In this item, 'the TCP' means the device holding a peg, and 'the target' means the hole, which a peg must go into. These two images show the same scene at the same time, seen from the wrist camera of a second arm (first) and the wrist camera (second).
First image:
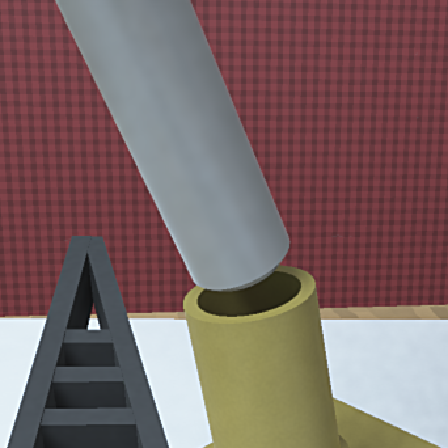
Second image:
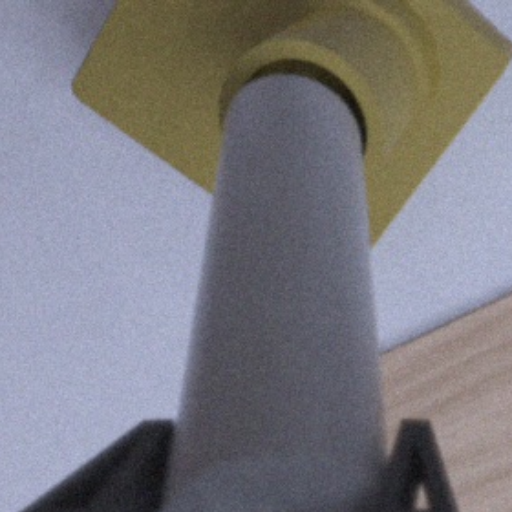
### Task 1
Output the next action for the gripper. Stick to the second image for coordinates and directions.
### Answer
Tilt the peg's tail end 11° left and 10° toward the top of the picture, pivoting on its tip. Then push it straight in.
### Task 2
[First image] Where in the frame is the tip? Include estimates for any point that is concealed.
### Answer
[244, 265]
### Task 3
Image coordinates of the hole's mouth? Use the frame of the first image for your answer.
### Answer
[249, 292]
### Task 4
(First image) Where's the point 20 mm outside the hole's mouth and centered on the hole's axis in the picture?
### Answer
[231, 197]
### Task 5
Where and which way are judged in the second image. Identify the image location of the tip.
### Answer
[293, 135]
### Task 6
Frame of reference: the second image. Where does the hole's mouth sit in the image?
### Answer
[302, 127]
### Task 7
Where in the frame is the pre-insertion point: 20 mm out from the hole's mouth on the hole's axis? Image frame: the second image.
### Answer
[270, 158]
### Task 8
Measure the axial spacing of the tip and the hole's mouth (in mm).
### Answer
6
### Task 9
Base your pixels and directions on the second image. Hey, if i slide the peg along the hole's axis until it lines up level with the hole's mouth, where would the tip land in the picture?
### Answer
[302, 127]
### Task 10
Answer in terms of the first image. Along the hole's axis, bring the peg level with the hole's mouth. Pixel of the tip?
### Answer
[249, 292]
